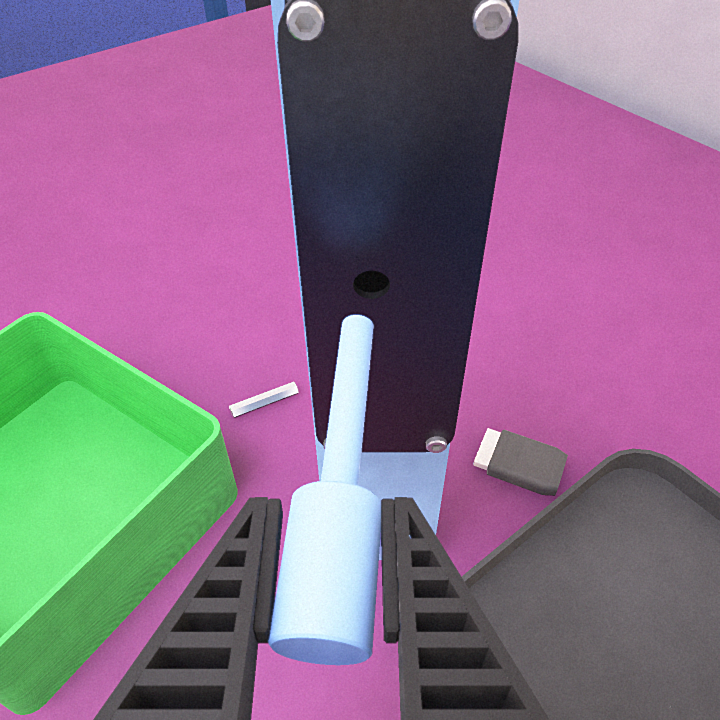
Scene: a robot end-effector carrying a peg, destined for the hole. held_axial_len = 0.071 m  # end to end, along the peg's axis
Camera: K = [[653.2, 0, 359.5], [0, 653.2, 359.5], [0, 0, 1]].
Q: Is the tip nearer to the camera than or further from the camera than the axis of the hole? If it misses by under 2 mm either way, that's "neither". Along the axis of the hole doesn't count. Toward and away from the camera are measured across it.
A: neither

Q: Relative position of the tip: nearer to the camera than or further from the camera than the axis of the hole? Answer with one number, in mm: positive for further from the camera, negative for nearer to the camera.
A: -0.3

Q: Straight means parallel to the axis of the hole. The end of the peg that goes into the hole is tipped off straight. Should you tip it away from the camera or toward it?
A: away

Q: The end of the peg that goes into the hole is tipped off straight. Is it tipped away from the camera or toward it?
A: toward

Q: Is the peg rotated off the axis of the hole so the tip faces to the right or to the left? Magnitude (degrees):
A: Right, 5°

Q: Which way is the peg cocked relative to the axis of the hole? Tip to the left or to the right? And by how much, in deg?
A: Right, 5°

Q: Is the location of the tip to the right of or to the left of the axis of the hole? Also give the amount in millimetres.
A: Left, 3.3 mm

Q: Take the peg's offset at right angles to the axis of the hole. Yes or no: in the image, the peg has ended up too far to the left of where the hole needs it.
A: Yes
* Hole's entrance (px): (371,284)
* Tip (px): (357,325)
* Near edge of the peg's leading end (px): (357,315)
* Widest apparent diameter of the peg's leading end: 31 px
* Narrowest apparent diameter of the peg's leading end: 20 px
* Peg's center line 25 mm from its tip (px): (347,416)
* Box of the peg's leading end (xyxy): [342, 315, 373, 335]
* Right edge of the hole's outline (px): (390,284)
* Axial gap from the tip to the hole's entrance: 14.6 mm
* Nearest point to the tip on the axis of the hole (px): (372,326)
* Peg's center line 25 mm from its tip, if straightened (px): (356,410)
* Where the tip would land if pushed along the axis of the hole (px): (358,283)
